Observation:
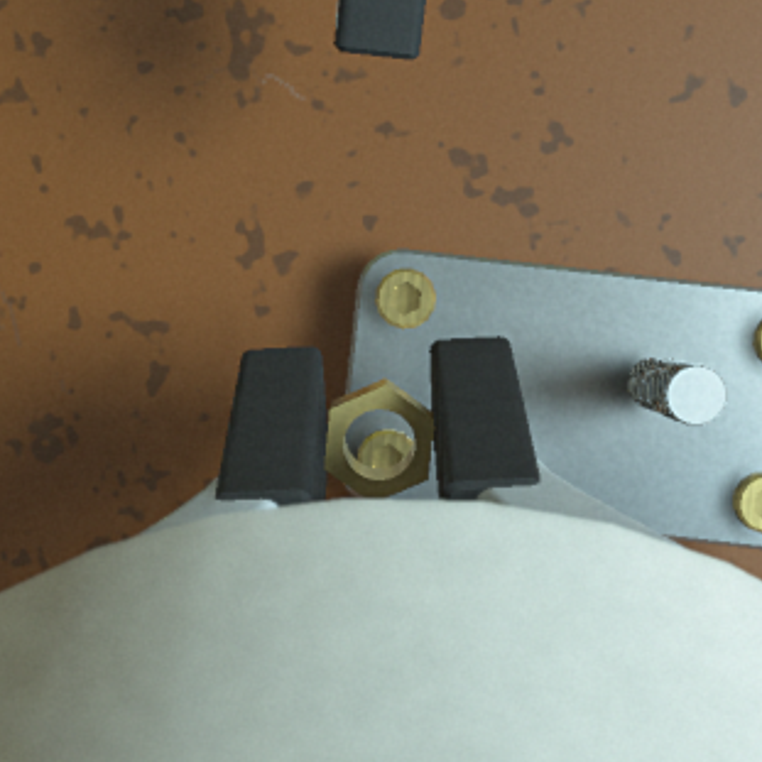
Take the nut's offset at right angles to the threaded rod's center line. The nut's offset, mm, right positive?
-30.1 mm
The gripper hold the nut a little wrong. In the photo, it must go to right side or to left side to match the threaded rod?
Right side
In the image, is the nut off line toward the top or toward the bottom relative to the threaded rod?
Toward the bottom
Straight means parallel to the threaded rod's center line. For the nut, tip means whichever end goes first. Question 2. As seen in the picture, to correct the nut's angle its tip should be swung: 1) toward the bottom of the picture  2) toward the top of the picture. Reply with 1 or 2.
1
